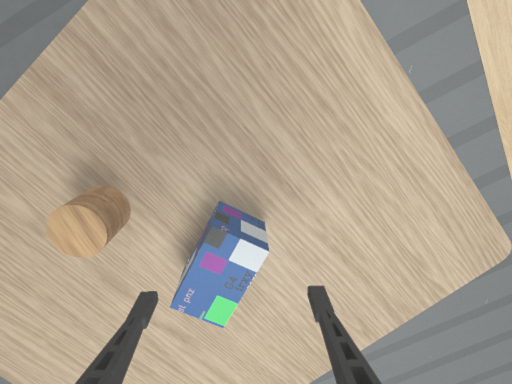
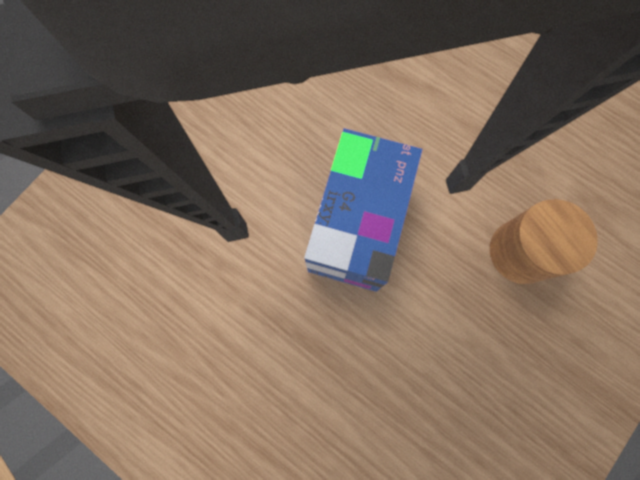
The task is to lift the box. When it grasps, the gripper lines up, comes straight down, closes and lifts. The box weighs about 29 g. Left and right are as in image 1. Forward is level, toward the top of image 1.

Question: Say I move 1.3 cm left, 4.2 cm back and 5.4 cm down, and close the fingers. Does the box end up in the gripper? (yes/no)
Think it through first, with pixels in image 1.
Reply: Open fingertips: (167, 295) and (274, 291)
Their height above the table: 1.4 cm
Way in: clear.
The fingers overlap it by 3.1 cm from their tips.
They meet a corner or a slope.
That's too steep for friction to hold.
Answer: no

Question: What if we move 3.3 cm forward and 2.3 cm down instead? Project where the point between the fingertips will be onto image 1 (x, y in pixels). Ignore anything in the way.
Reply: (233, 222)

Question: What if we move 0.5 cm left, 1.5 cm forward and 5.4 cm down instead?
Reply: (228, 227)

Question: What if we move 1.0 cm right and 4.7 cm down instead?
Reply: (250, 250)

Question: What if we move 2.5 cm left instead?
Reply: (188, 294)
